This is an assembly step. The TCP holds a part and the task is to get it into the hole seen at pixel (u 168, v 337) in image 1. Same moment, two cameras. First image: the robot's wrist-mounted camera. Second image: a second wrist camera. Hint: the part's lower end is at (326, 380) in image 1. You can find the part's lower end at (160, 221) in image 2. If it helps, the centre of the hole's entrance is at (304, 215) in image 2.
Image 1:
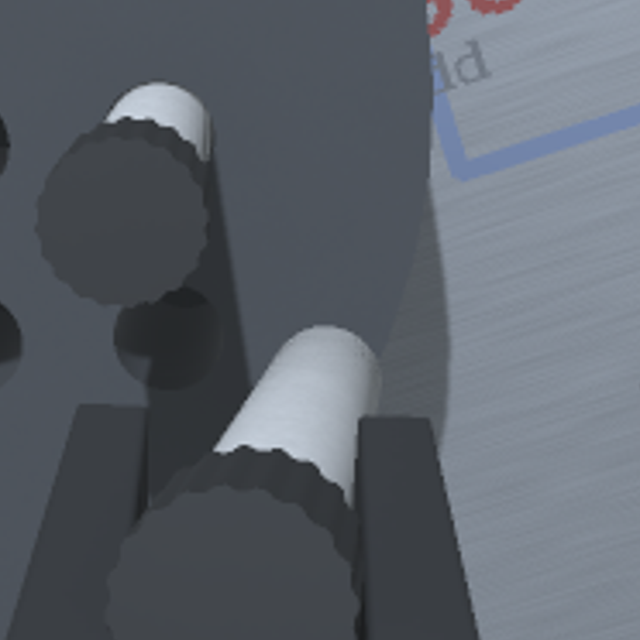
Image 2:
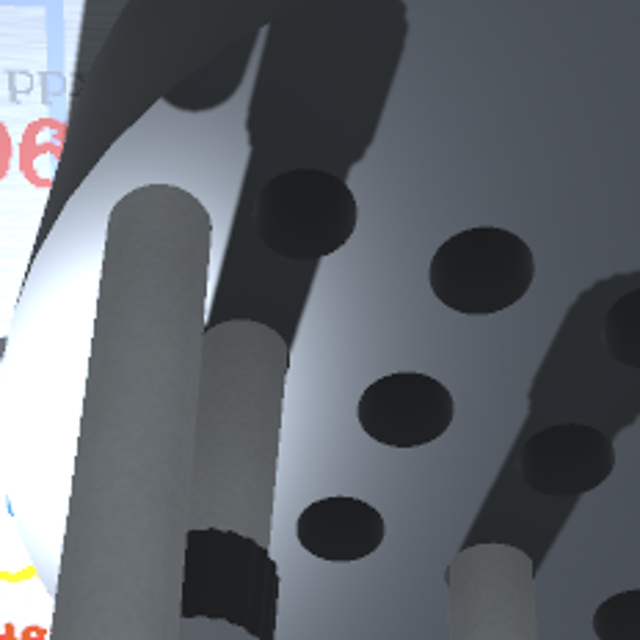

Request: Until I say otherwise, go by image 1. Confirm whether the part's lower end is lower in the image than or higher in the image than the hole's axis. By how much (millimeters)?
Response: Lower, 1.1 mm

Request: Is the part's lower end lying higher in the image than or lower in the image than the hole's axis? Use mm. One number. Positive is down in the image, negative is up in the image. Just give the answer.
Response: 1.1

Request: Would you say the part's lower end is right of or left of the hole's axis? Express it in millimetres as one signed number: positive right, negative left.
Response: 16.7

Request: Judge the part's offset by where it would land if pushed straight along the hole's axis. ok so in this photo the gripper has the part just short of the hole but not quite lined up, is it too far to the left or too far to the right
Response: too far to the right

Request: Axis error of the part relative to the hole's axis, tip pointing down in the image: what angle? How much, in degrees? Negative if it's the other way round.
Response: 7
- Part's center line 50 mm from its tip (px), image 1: (290, 466)
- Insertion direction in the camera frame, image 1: [0.04, -0.22, 0.97]
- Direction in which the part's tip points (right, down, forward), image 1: [0.12, -0.11, 0.99]
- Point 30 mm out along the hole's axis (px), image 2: (290, 369)
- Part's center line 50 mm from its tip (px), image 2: (120, 581)
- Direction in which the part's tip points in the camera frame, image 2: [0.11, -0.80, 0.59]
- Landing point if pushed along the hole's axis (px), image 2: (173, 157)
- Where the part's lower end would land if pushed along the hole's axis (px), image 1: (322, 348)

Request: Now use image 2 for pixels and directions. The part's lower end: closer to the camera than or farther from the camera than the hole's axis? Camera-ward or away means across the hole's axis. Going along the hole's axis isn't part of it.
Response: Closer

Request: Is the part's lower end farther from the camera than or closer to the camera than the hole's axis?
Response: Closer
